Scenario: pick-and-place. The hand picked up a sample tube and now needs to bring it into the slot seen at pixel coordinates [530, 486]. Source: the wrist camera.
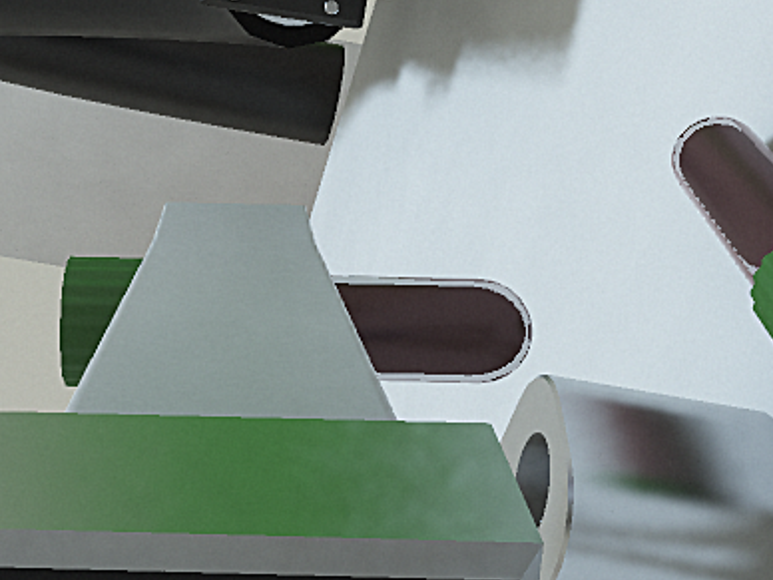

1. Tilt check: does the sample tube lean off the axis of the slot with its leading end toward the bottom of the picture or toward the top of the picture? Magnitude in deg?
8° up
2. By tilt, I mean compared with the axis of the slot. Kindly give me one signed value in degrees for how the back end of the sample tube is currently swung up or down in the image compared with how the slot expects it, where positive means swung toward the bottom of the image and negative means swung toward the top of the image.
+8°
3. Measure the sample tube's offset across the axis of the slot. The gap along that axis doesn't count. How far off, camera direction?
20 mm too close to the camera.
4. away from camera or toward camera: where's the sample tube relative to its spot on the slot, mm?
toward camera, 20 mm
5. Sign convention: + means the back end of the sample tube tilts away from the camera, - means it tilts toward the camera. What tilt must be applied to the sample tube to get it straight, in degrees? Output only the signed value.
-4
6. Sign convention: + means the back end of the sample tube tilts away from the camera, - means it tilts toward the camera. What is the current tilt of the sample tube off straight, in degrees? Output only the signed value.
+4
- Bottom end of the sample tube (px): [530, 332]
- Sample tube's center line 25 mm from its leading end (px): [328, 327]
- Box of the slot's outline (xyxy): [513, 432, 550, 541]
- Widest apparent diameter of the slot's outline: 110 px
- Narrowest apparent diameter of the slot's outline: 35 px
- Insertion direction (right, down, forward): [0.98, 0.17, 0.03]
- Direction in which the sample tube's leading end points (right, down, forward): [1.00, 0.02, -0.02]
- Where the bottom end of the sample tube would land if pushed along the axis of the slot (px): [604, 344]
